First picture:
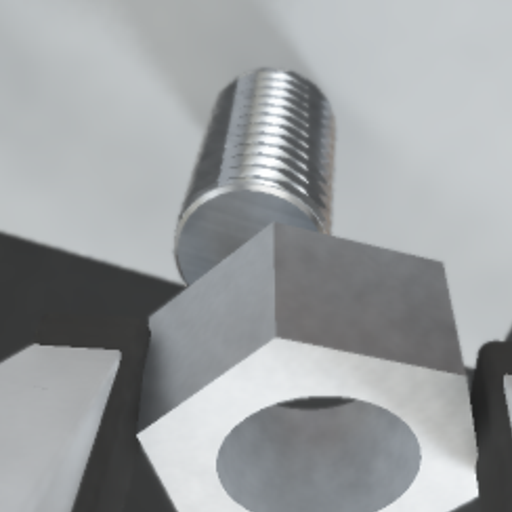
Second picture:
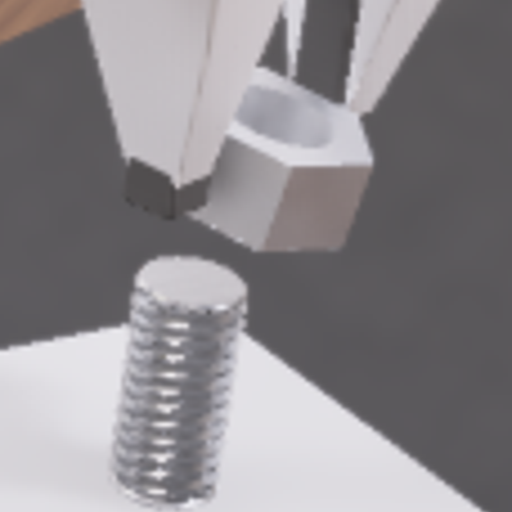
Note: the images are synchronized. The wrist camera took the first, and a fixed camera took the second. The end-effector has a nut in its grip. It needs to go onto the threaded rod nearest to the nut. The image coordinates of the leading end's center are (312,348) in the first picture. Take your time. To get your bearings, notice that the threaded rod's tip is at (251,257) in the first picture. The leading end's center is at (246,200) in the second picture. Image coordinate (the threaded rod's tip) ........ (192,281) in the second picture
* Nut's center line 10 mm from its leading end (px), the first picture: (317,431)
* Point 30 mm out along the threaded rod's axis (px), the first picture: (216,463)
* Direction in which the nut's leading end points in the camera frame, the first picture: [-0.08, -0.72, 0.69]
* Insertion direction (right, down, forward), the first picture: [0.00, -0.61, 0.80]
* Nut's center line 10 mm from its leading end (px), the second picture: (268,138)
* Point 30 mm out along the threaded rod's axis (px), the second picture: (223,82)
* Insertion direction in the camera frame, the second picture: [-0.11, 0.95, 0.28]
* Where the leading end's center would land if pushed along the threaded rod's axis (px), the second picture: (234,275)
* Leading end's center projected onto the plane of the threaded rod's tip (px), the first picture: (317,281)
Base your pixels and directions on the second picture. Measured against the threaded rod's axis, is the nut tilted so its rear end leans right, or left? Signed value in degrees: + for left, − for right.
-10
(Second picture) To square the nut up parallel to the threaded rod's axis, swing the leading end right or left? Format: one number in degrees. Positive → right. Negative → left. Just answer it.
10
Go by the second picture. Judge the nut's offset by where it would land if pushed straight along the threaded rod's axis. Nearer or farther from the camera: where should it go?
nearer
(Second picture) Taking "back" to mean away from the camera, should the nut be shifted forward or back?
forward
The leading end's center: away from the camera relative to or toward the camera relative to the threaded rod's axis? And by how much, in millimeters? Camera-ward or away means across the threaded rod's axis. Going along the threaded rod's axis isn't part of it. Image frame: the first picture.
Away, 2 mm
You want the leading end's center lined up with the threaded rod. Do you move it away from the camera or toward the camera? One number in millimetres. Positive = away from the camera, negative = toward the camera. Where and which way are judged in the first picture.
-2
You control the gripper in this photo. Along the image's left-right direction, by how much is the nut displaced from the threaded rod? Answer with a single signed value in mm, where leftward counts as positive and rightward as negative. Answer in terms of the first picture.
-7 mm
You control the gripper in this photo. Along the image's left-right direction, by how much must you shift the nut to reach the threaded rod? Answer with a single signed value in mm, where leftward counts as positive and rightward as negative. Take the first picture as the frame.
+7 mm
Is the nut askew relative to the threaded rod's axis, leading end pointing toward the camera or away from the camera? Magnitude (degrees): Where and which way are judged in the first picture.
Toward, 8°
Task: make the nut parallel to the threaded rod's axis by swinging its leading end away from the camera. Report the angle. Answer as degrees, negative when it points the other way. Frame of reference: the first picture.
8
